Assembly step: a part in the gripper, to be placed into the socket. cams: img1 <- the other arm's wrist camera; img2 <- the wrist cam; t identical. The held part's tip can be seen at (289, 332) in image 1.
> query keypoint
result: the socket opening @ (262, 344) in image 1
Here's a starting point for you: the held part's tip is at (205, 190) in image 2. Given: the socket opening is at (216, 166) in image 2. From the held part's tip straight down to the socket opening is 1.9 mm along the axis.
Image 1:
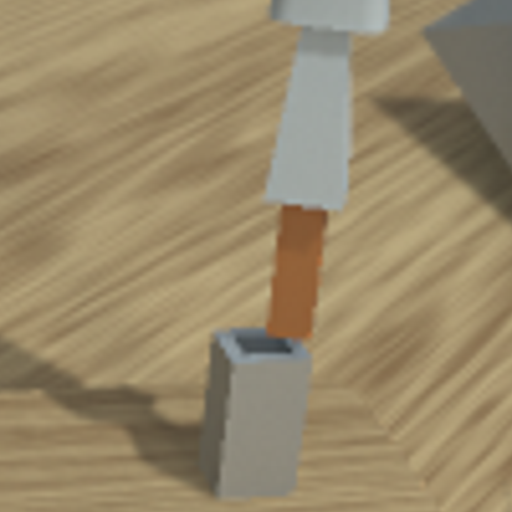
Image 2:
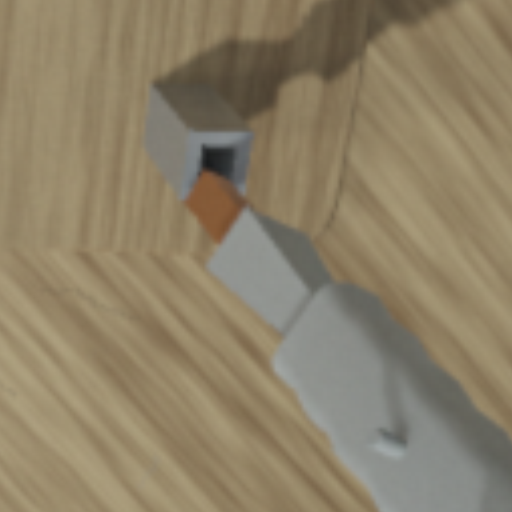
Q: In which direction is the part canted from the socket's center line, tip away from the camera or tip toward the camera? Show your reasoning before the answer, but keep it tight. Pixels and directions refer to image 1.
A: If it were straight, the part would be seen about 63° from end-on
It's seen about 65° from end-on
Its back end leans 65 - 63 = 2° away from the camera, so its tip points toward the camera
Final answer: Toward
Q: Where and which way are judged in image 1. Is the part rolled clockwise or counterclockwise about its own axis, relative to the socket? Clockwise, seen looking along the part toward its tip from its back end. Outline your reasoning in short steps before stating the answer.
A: Across its tip, its midline runs from (267, 329) to (311, 335)
Matched to the socket, that would run from (268, 333) to (310, 331)
So it's rolled about 25° clockwise
Final answer: Clockwise
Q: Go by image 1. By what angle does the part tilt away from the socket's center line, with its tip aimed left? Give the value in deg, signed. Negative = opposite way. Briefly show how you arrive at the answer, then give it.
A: Tip at (289, 332)
20 mm back along its center line: (315, 123)
If it were straight, that would be at (316, 127)
The difference has a component of 1.9 px left
At about 11.63 px/mm, that's 1.9 / 11.63 = 0.2 mm
Its back end leans asin(0.2 / 20) = 1° that way, so its tip points right
Final answer: -1
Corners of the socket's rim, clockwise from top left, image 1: (233, 336), (280, 334), (292, 352), (244, 354)
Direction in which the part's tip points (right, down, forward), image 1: [-0.08, 0.88, 0.46]
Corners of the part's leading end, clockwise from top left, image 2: (204, 168), (228, 179), (207, 212), (182, 201)
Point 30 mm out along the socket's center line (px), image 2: (329, 305)
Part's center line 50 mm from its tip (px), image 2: (452, 485)
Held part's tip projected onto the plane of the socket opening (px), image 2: (200, 183)
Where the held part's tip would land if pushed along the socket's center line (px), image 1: (287, 350)
